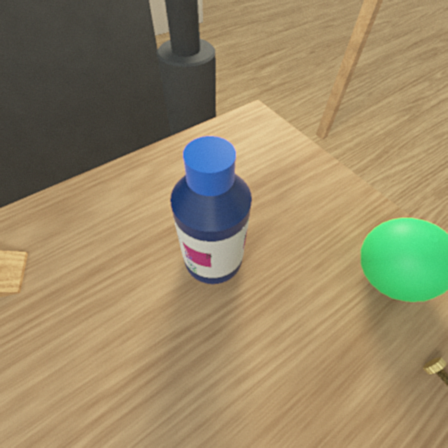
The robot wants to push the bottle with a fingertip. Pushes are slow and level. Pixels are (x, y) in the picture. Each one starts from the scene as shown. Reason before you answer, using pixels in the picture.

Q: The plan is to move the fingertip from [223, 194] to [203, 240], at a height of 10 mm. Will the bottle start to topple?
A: Center of mass: [212, 225]
The push is 10 mm up, and the edge of the base is 26 mm past the center of mass.
Tipping takes table friction over about 2.6, and most tables have less.
Answer: No

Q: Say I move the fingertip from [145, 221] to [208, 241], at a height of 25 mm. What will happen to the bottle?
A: Center of mass: [212, 225]
The push is 25 mm up, and the edge of the base is 26 mm past the center of mass.
Tipping takes table friction over about 1.0, and most tables have less.
Answer: It slides along, and stays upright.

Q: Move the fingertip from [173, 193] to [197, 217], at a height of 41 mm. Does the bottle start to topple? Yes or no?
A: Center of mass: [212, 225]
The push is 41 mm up, and the edge of the base is 26 mm past the center of mass.
Tipping takes table friction over about 0.6, and most tables have less.
Answer: No
